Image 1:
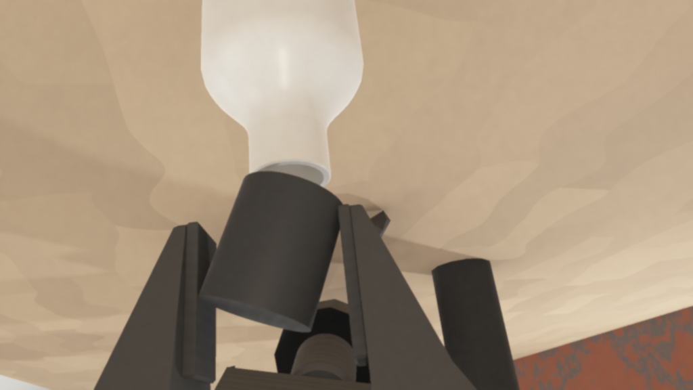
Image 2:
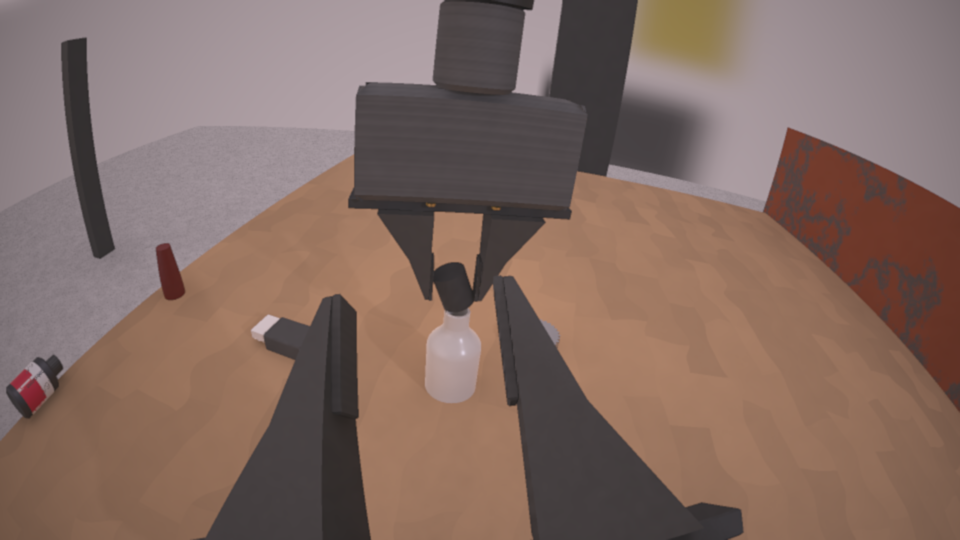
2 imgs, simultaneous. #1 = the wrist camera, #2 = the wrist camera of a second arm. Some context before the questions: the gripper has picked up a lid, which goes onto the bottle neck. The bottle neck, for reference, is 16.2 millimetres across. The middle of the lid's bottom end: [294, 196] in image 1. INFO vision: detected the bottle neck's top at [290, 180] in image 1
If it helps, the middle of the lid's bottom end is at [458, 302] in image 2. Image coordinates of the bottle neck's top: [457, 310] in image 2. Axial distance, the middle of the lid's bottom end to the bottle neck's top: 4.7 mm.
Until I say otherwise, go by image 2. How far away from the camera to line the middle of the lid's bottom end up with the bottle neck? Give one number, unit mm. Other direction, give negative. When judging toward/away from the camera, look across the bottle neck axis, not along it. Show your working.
Image 2: leading end at [458, 302], bottle neck at [457, 310]
Image 1: leading end at [294, 196], bottle neck at [290, 180]
Let g be the gap along the axis, d the offset away from image 2's camera, and s the offset to the right in image 2
s ≈ 0.5 mm
In image 2 it looks 5.1 mm out along the axis: 0.82 g + 0.57 d = 5.1
In image 1 it looks 3.1 mm out along the axis: 0.89 g - 0.46 d + 0.01 s = 3.1
Solving: g = 4.6 mm, d = 2.3 mm
=> -2.3
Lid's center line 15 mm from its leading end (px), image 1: [270, 269]
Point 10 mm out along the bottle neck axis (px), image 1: [293, 226]
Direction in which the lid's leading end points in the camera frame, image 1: [0.26, -0.89, 0.38]
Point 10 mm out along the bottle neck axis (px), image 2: [458, 296]
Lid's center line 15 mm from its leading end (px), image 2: [452, 282]
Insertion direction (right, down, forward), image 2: [-0.11, 0.87, 0.48]
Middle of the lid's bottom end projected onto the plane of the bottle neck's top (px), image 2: [458, 308]
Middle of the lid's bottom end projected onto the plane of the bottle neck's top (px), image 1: [293, 175]

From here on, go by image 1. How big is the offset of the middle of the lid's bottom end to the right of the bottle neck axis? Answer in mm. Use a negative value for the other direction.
0.5

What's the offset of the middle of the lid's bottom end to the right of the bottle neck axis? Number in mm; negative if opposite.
0.5
